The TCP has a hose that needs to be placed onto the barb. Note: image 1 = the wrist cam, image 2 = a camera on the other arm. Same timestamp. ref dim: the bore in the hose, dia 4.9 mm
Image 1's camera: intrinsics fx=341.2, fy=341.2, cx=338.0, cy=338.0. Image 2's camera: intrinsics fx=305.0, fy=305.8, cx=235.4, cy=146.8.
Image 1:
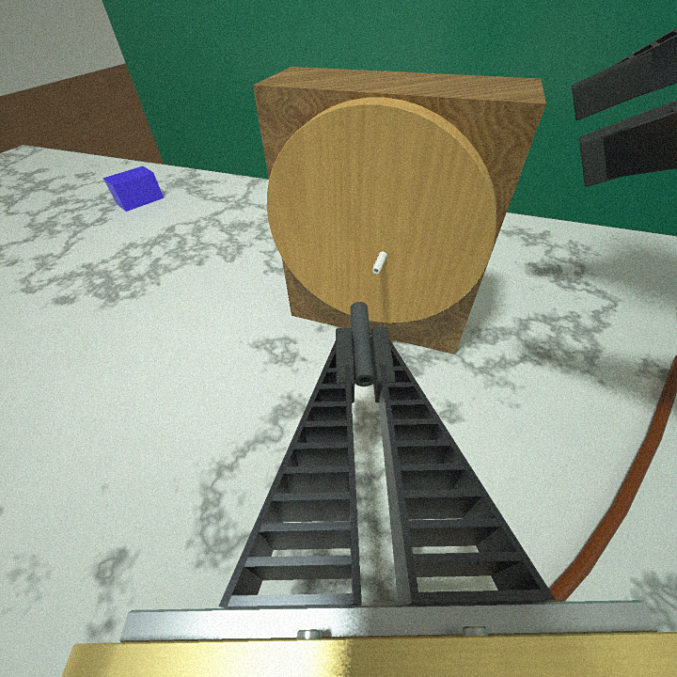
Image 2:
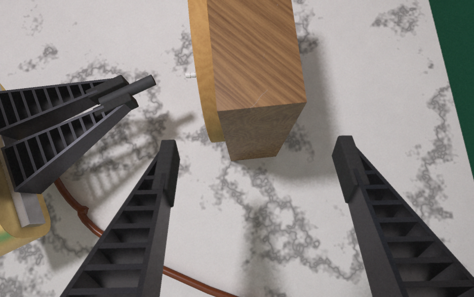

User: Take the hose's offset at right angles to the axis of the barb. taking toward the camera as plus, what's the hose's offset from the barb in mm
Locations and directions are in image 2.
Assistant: -4.6 mm
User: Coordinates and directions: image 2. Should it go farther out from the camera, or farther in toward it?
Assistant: Farther in toward the camera, 4.6 mm.
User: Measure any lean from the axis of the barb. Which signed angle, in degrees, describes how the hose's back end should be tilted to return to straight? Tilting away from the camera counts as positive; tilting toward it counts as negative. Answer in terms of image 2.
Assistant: +9°
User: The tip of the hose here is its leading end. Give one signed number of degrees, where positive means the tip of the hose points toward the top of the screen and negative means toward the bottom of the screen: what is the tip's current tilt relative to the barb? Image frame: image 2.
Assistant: 18
